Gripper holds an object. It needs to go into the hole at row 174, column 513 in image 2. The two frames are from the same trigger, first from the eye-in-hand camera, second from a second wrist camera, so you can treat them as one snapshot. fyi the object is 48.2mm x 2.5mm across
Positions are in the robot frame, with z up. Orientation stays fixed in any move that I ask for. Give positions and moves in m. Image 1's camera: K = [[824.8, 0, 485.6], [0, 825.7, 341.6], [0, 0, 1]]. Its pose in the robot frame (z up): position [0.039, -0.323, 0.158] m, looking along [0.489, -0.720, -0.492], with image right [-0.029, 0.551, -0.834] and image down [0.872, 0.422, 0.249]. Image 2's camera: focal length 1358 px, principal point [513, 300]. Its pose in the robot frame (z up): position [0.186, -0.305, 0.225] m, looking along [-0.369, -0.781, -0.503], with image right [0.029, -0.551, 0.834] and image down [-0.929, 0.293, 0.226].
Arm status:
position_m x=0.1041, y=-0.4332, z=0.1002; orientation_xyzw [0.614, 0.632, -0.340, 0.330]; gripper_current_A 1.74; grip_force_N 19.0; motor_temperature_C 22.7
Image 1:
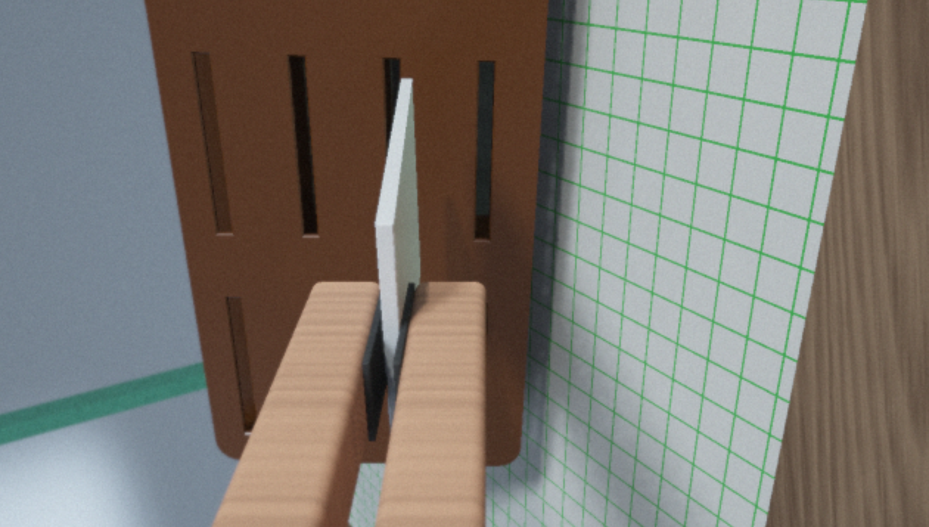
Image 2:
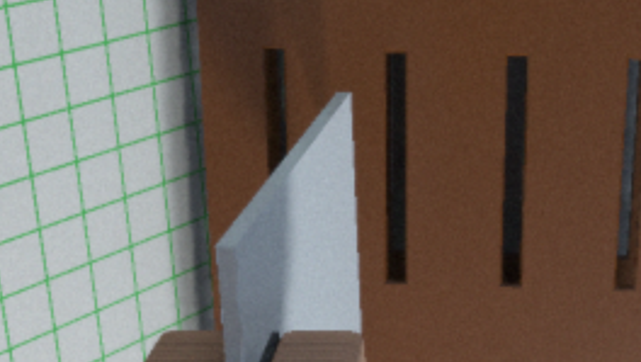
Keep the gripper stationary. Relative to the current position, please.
x=0.0000, y=0.0000, z=0.0000
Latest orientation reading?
[0.614, 0.632, -0.340, 0.330]
